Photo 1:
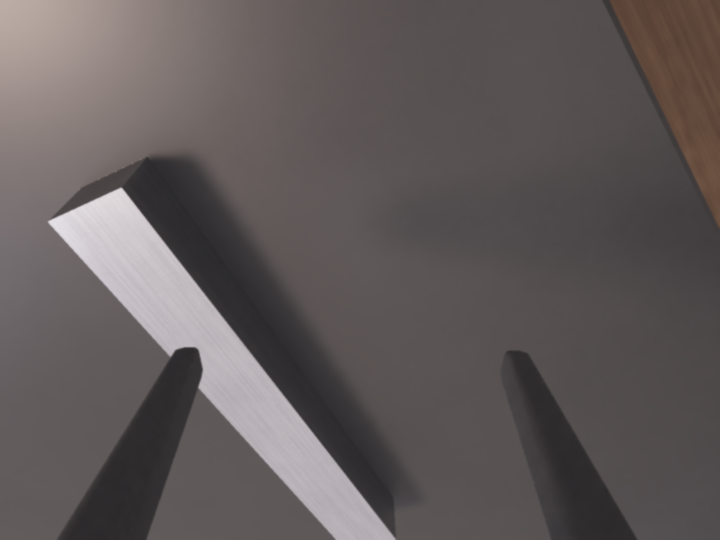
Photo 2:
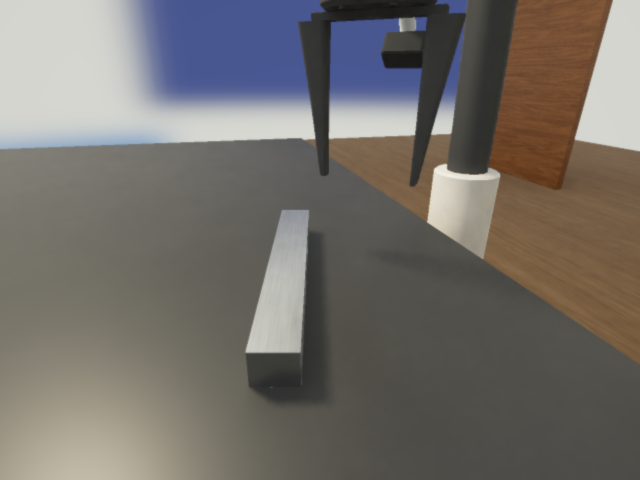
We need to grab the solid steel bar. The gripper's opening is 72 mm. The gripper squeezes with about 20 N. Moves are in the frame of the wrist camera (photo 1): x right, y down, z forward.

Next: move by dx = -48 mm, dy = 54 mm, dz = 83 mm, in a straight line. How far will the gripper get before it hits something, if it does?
All the way

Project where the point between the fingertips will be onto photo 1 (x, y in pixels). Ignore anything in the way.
(234, 460)

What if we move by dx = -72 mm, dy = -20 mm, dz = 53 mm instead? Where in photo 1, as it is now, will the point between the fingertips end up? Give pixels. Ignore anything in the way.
(144, 276)

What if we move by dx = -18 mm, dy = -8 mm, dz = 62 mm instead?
(303, 307)

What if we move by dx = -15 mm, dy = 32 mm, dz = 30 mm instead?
(303, 452)

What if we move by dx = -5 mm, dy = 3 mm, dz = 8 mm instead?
(331, 368)
